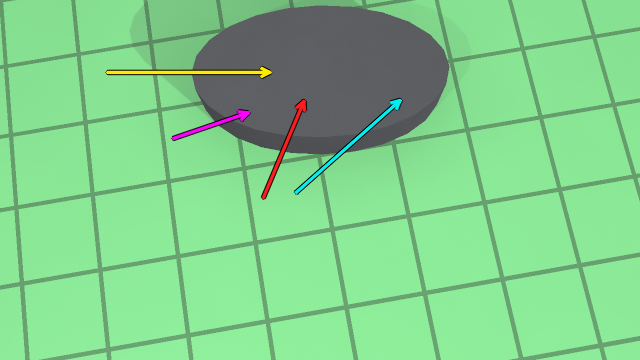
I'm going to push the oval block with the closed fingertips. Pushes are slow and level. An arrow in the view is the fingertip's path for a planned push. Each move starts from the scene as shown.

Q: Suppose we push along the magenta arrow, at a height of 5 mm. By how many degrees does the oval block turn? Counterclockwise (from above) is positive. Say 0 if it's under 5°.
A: 0

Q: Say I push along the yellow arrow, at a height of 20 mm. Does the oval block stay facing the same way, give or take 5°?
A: Yes.
